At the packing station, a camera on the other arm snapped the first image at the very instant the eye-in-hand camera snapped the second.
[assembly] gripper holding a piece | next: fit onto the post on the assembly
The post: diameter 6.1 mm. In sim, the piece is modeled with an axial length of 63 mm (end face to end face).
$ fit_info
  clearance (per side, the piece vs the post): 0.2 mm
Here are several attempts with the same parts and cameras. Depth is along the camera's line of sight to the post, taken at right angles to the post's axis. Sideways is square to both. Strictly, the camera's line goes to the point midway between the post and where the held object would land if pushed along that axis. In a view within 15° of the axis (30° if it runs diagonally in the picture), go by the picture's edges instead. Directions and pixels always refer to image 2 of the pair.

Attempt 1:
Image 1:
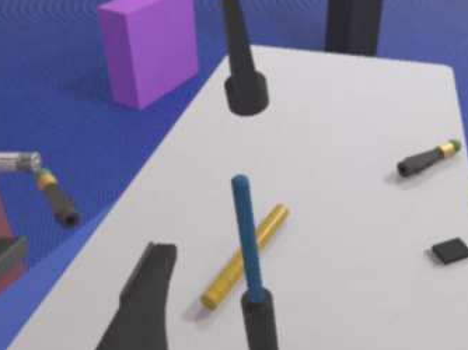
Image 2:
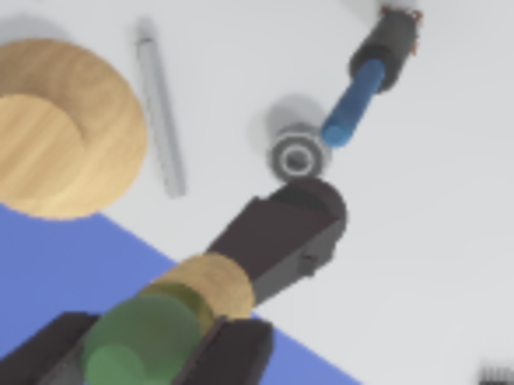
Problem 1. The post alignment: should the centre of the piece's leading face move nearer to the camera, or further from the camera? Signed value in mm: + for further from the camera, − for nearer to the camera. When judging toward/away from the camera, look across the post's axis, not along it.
-5.5
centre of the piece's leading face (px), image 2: (309, 214)

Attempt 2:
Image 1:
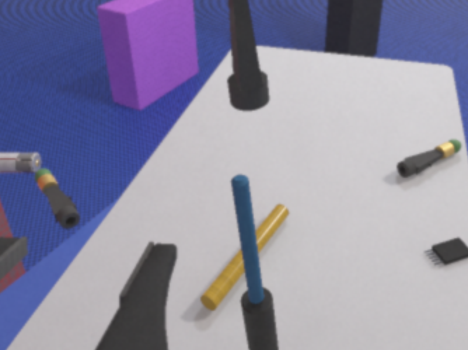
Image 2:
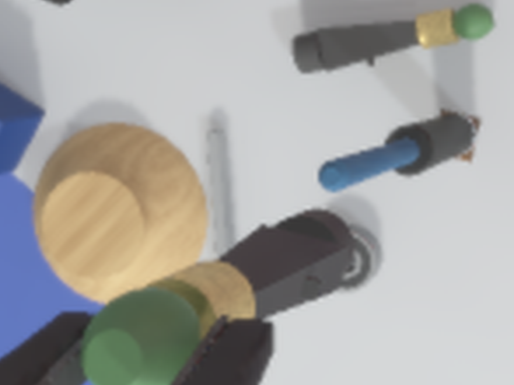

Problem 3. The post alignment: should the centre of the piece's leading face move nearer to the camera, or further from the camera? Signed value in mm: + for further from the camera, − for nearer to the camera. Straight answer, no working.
1.1
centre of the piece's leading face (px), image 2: (317, 247)

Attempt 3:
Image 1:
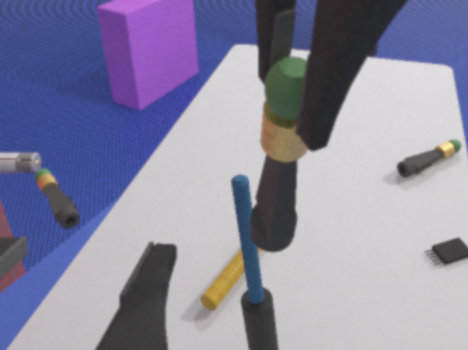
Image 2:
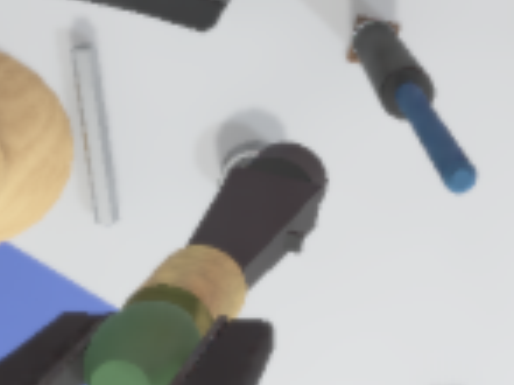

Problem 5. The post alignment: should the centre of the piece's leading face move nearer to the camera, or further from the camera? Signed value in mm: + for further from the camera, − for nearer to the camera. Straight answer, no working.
11.9
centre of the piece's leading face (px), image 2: (289, 179)

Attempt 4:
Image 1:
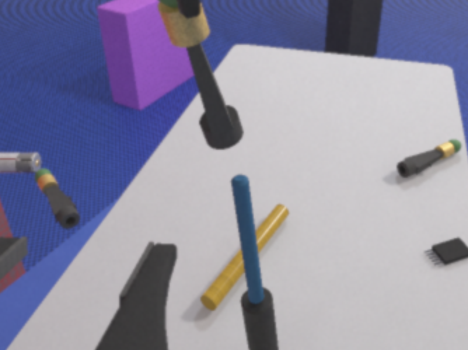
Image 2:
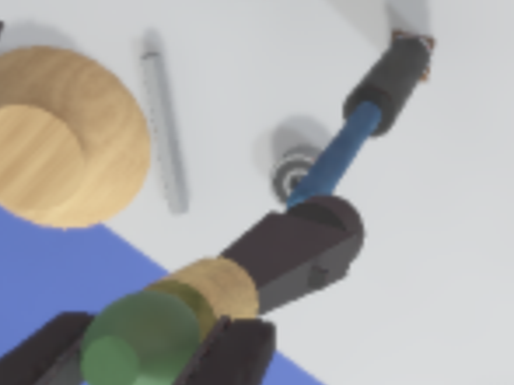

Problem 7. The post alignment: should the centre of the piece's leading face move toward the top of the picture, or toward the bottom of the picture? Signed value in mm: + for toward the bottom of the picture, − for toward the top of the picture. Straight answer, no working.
0.5
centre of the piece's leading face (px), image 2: (327, 232)

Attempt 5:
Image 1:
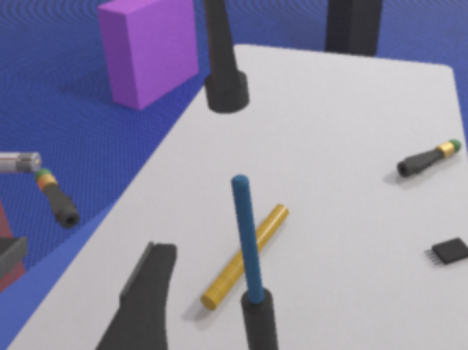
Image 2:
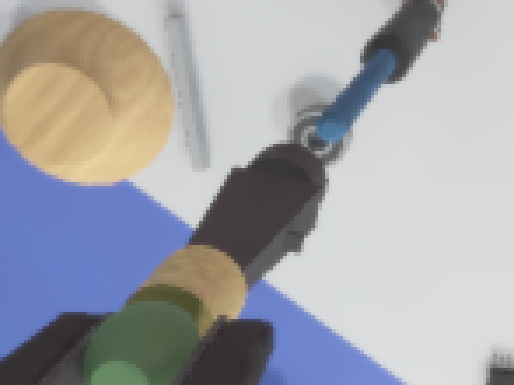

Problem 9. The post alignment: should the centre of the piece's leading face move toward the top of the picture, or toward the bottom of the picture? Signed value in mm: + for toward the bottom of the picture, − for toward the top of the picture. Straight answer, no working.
0.0
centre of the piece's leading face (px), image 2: (289, 179)
